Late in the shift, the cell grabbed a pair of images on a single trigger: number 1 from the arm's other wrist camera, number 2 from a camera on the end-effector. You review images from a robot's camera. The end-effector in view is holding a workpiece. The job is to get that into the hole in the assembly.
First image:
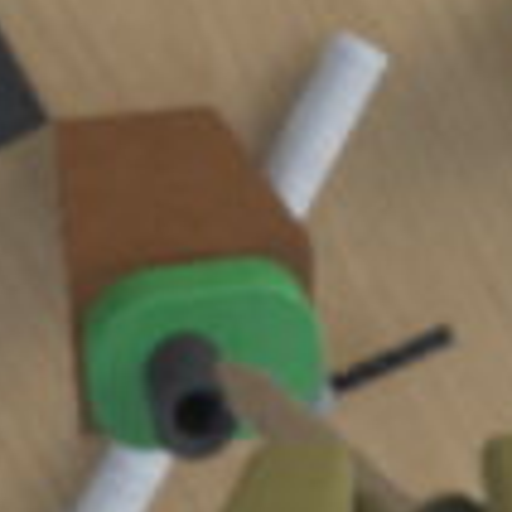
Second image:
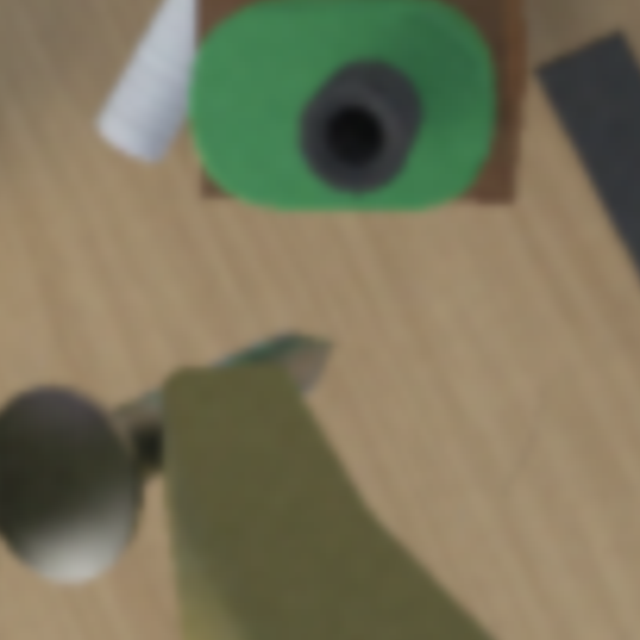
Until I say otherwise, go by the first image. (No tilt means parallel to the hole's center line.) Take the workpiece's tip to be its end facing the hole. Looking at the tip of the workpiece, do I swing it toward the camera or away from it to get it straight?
Away
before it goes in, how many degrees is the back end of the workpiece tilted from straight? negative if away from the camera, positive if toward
-8°
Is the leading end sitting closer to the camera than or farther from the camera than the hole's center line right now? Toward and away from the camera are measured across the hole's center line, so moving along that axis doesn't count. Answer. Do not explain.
closer
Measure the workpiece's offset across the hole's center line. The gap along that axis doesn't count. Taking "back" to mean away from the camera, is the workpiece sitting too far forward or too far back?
too far forward
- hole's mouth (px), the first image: [198, 419]
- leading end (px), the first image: [218, 362]
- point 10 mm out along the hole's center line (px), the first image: [208, 452]
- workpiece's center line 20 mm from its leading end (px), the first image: [299, 437]
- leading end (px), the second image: [329, 345]
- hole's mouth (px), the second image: [353, 137]
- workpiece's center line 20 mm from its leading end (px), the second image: [228, 396]
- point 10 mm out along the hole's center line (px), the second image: [341, 156]
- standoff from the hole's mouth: 19.6 mm
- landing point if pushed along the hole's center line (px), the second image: [354, 287]
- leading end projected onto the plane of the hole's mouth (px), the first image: [197, 306]
